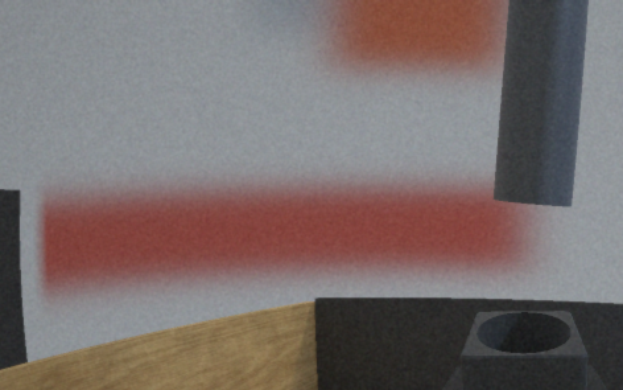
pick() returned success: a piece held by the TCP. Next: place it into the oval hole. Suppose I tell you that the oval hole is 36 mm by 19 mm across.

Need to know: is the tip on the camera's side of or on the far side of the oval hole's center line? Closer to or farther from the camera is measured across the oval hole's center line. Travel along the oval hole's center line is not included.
Camera's side

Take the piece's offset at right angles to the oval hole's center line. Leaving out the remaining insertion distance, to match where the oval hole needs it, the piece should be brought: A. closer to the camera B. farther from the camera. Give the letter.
B

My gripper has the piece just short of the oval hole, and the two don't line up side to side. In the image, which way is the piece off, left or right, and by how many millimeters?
Right, 2.0 mm

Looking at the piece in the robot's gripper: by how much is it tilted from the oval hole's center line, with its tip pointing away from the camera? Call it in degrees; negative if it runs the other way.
1

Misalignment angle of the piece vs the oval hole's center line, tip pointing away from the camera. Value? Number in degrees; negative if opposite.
1

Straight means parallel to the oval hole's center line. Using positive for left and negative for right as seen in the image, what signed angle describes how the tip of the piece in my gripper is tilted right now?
6°

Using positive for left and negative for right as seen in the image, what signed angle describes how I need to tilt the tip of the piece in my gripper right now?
-6°

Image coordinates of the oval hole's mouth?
(523, 329)

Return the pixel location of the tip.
(532, 202)

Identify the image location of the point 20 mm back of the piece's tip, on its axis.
(541, 98)

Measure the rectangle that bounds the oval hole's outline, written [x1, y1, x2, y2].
[476, 312, 570, 353]

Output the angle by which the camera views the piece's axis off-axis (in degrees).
89

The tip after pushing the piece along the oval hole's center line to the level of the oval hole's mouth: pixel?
(534, 334)

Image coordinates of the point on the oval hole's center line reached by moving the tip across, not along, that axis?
(521, 202)
